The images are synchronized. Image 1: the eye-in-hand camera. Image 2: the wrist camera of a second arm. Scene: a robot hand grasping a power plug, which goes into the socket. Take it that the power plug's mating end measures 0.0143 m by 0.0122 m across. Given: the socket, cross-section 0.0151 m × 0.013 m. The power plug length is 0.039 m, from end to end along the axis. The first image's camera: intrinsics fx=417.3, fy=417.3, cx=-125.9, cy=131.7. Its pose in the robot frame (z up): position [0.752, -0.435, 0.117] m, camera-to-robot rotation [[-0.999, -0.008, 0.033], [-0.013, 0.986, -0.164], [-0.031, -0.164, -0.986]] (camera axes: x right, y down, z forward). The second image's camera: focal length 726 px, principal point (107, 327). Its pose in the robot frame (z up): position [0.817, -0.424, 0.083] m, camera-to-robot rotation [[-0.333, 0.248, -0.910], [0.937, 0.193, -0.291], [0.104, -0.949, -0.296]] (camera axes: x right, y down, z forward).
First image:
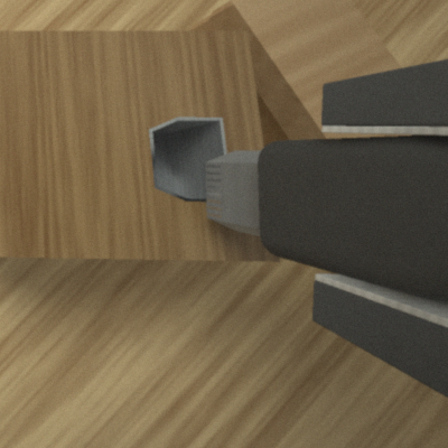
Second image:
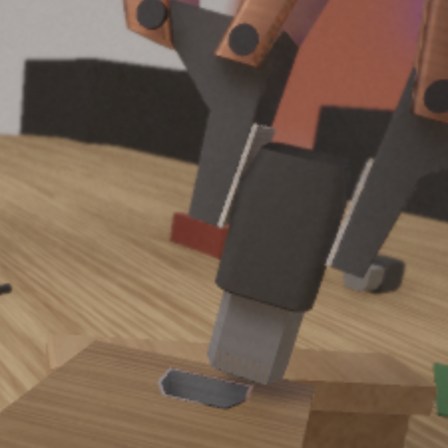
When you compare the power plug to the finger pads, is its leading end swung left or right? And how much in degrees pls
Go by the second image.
Right, 4 degrees
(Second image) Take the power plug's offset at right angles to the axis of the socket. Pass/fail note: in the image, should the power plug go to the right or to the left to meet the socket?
To the left
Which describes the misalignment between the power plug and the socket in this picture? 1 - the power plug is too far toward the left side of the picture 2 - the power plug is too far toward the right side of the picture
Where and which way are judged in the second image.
2
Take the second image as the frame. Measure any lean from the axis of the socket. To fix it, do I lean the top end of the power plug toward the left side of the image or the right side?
Left side
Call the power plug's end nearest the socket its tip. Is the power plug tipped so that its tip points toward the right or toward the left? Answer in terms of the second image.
Its tip points toward the left.
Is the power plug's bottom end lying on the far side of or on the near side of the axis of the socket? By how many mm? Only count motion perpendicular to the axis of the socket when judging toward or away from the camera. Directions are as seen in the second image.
Far side, 4.7 mm
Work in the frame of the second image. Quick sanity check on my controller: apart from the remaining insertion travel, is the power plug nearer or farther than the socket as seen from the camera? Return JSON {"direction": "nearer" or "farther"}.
{"direction": "farther"}
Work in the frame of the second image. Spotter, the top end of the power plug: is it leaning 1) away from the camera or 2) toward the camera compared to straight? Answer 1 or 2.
2
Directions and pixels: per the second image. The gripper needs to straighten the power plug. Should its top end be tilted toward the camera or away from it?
away
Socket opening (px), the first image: (189, 158)
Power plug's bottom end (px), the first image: (242, 190)
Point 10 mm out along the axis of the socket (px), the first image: (231, 152)
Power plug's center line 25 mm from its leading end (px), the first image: (403, 208)
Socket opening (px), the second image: (202, 389)
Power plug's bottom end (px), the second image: (245, 364)
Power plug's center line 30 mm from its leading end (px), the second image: (291, 207)
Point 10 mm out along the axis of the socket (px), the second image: (210, 337)
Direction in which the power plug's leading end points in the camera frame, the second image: [-0.18, 0.90, 0.39]
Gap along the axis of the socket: 4.3 mm
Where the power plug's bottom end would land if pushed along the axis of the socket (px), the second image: (241, 386)
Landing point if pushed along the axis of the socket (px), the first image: (223, 191)
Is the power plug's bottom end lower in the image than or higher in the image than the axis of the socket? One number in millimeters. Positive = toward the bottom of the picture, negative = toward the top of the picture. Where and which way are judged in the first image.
6.6
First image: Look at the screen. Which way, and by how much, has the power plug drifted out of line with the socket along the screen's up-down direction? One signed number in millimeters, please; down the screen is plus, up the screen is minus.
+6.6 mm
